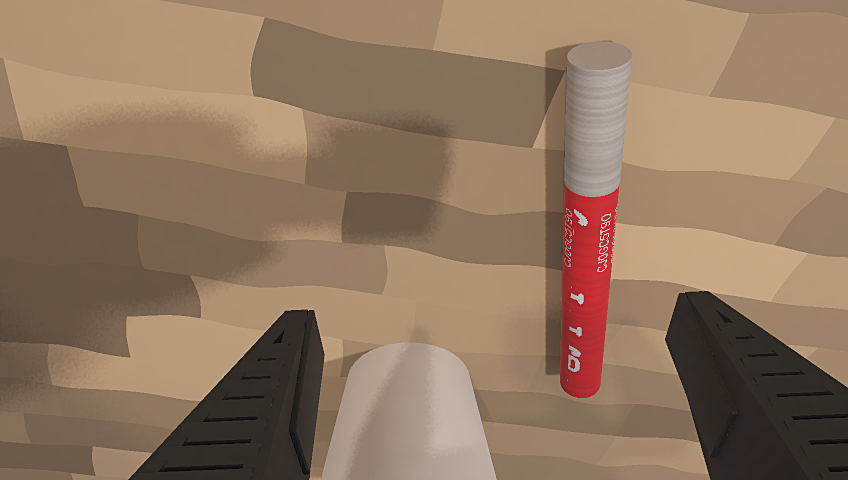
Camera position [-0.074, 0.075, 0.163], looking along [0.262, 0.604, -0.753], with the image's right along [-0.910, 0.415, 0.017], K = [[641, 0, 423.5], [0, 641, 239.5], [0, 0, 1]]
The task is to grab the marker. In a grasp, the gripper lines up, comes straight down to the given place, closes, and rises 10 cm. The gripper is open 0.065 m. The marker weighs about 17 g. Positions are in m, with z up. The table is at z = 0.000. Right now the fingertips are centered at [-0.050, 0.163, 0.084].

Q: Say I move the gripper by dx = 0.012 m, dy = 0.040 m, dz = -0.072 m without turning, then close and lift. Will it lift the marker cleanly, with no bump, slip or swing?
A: No
